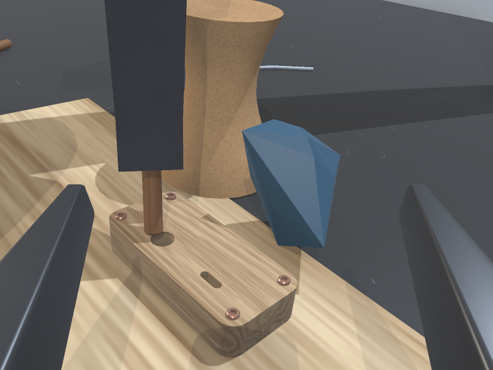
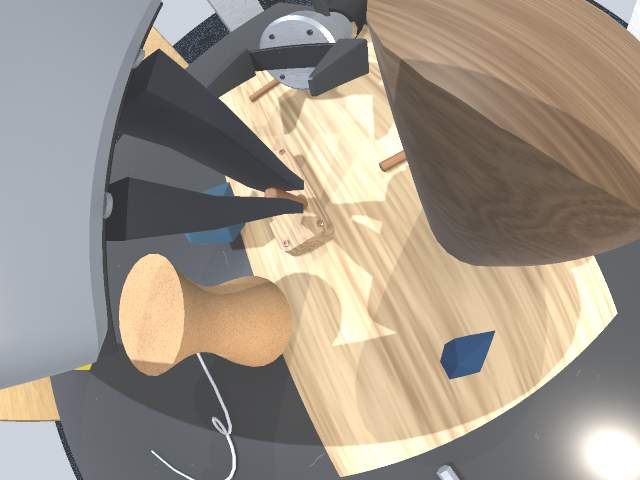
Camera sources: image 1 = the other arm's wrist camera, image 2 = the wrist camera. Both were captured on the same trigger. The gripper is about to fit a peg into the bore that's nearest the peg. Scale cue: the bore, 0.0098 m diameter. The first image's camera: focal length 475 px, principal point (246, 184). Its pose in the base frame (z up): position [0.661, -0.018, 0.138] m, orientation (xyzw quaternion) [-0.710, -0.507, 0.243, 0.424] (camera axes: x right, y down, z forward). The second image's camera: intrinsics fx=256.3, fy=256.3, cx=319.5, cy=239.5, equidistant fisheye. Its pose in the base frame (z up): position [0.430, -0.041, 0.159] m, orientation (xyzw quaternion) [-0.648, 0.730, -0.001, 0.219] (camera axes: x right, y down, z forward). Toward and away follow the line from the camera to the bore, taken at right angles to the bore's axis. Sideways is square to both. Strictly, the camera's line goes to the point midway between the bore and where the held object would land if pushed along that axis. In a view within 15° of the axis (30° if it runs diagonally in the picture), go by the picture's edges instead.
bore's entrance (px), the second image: (299, 200)
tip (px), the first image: (153, 232)
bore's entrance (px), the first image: (162, 238)
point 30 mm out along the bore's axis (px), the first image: (161, 175)
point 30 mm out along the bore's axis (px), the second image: (279, 179)

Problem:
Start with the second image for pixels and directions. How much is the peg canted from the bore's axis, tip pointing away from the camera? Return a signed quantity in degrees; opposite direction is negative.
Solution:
12

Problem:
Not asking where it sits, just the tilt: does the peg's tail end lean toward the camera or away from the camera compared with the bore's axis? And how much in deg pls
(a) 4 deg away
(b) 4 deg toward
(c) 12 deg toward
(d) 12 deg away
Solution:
c
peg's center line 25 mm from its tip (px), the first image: (151, 173)
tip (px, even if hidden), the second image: (303, 204)
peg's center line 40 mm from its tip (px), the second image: (273, 194)

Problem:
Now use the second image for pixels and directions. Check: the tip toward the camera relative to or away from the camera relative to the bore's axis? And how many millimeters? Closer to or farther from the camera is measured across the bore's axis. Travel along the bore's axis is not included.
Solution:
toward, 4.6 mm

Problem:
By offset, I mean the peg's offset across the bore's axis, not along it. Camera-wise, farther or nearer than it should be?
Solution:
Nearer

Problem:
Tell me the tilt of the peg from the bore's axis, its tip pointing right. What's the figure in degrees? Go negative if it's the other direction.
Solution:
11

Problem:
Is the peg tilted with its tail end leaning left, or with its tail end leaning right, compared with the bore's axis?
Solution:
left
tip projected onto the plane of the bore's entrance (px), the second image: (303, 205)
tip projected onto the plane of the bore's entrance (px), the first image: (153, 234)
